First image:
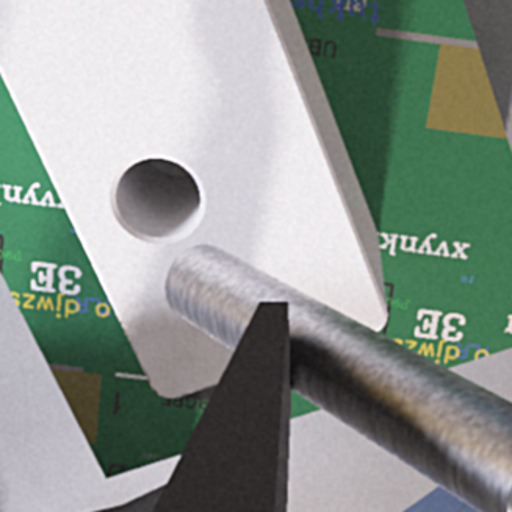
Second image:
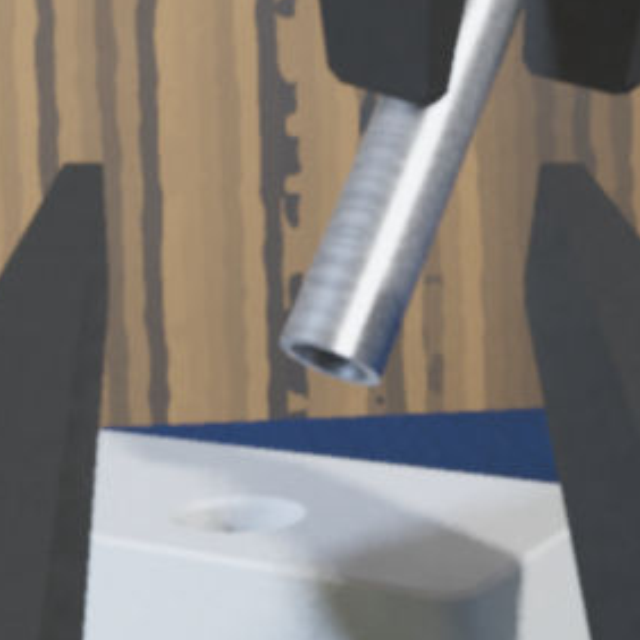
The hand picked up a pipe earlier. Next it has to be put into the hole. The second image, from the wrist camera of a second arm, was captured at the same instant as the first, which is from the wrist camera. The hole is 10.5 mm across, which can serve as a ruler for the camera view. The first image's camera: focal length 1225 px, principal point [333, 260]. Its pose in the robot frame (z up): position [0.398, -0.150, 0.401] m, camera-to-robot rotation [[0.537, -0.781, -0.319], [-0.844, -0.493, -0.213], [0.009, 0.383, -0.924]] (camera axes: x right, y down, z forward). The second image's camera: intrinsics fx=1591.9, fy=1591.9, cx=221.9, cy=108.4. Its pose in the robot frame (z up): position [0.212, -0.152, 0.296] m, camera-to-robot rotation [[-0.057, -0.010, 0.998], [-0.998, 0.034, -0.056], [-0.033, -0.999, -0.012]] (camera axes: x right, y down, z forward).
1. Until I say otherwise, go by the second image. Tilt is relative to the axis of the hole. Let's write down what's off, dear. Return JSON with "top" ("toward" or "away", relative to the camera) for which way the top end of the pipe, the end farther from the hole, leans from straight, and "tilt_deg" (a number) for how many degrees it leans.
{"top": "away", "tilt_deg": 24.5}
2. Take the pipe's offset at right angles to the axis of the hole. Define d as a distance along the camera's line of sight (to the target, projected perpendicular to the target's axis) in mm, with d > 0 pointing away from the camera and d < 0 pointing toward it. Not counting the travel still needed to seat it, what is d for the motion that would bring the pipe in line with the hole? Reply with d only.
1
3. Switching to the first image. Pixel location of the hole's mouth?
[157, 199]
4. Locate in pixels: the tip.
[200, 282]
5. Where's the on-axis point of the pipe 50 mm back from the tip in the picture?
[488, 452]
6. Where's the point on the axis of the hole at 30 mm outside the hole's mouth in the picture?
[120, 301]
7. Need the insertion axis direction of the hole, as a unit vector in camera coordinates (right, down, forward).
[-0.01, -0.38, 0.92]
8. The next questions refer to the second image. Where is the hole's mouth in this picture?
[236, 513]
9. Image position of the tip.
[329, 362]
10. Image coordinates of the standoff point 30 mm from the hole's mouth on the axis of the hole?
[225, 158]
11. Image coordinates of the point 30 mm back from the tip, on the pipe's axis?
[449, 60]
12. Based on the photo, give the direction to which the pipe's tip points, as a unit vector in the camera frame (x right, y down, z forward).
[-0.38, 0.85, -0.36]
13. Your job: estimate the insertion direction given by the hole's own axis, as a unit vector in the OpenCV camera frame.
[0.03, 1.00, 0.01]
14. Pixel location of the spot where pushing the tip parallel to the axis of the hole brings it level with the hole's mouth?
[334, 512]
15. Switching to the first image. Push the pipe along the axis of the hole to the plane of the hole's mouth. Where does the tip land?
[209, 241]
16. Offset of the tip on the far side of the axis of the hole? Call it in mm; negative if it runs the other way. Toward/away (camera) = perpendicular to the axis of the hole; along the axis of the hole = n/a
3
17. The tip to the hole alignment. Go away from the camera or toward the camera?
Toward
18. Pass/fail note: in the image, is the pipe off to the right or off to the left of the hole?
Off to the right
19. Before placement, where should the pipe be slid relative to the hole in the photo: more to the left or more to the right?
It should be slid more to the left.
